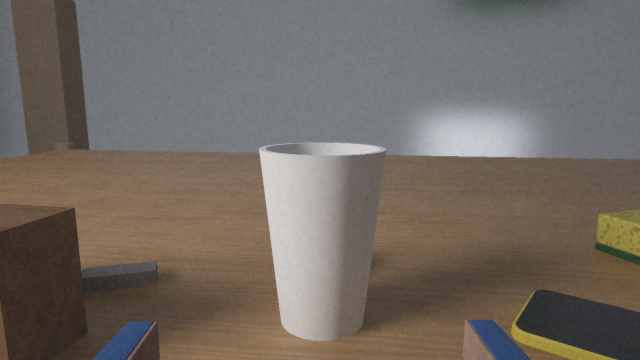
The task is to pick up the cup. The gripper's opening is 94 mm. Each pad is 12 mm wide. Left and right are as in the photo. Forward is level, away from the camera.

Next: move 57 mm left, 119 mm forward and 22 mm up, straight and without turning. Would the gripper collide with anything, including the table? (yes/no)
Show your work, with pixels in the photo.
Path of the gripper's tip: (312, 339) to (216, 190)
Height above the table: 62 mm to 84 mm
After 106 mm, a finger hits the cup at (332, 197).
Answer: yes
